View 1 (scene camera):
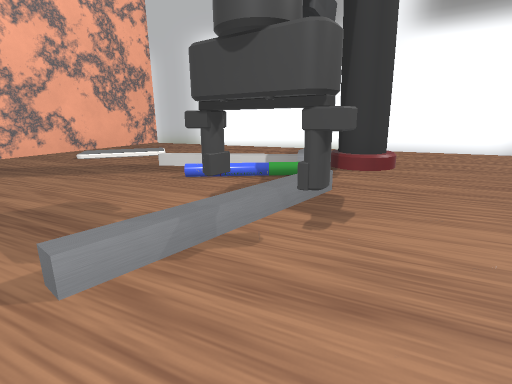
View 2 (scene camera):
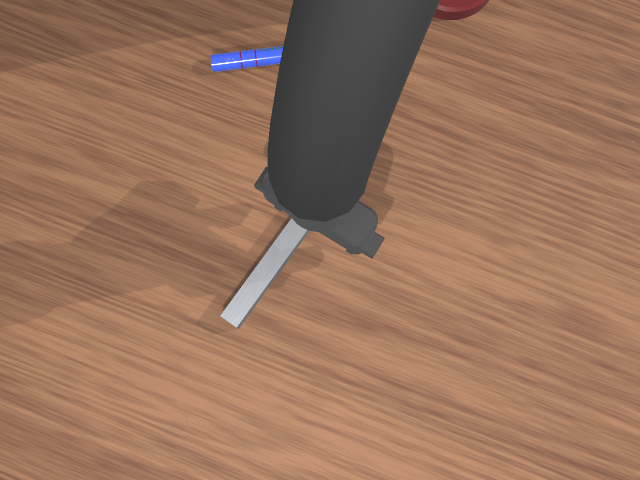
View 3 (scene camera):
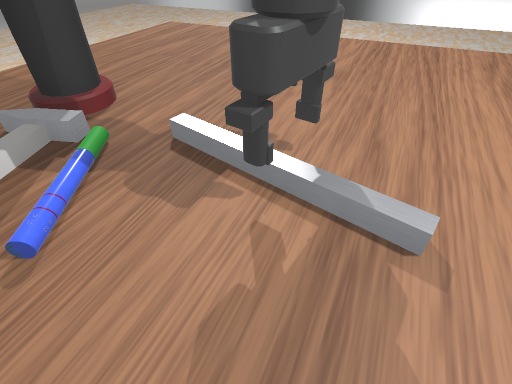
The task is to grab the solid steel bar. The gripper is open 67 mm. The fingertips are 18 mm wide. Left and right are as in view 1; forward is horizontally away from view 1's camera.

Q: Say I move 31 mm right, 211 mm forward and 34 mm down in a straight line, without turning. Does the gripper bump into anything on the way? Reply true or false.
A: true
